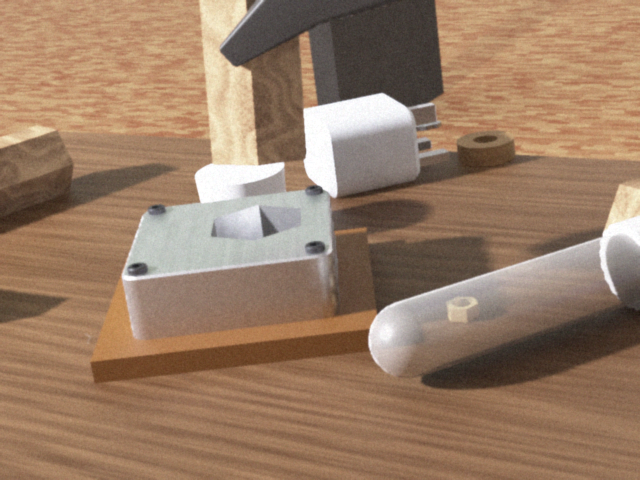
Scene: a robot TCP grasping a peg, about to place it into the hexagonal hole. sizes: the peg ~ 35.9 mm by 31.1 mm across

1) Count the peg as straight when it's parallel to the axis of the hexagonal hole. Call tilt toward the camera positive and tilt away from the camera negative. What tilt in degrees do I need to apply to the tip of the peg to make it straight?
-9°
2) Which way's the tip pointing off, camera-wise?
Toward the camera.
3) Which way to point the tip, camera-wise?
Away from the camera.
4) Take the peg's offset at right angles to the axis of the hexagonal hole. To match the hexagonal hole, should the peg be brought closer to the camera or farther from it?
Farther
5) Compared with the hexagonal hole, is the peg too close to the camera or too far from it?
Too close
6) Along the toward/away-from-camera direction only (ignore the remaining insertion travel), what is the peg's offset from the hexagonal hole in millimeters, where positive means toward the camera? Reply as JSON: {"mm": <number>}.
{"mm": 9}
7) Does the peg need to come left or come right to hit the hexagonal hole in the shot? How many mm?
Left, 5 mm
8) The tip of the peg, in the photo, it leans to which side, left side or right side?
left
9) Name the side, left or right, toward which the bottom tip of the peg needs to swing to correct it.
right
